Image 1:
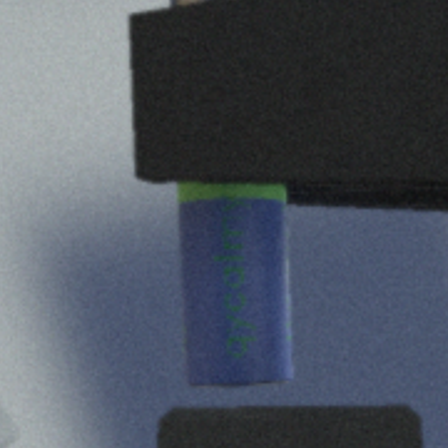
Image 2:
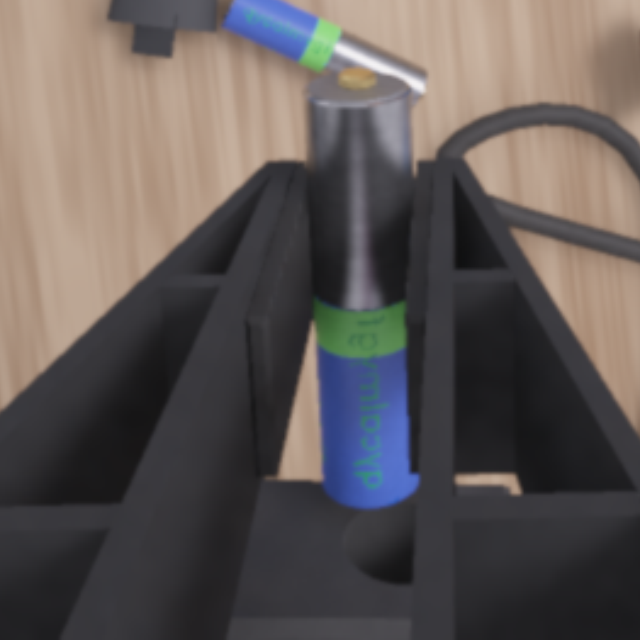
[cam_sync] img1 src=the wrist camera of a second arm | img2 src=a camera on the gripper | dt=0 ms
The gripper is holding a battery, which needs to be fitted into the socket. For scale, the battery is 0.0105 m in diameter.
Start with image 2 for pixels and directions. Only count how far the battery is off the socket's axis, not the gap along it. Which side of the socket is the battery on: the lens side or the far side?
the far side
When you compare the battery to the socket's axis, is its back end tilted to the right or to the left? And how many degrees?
Left, 7°
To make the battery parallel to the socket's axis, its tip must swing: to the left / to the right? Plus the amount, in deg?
Left, 7°
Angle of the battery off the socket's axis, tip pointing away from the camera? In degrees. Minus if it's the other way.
-1
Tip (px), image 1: (238, 384)
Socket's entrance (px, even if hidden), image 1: (299, 418)
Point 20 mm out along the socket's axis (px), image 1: (298, 222)
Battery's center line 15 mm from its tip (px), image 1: (233, 231)
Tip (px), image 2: (372, 478)
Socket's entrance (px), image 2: (401, 541)
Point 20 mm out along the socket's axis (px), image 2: (422, 372)
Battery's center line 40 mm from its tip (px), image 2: (358, 124)
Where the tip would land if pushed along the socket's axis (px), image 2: (369, 503)
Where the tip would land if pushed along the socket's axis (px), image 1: (238, 416)
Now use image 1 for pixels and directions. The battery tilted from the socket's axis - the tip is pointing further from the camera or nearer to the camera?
Further
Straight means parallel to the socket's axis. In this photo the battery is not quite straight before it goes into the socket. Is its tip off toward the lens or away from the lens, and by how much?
Away from the lens, 7°
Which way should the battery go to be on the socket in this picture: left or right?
right
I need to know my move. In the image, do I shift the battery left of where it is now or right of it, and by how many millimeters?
Right of it, 6.0 mm
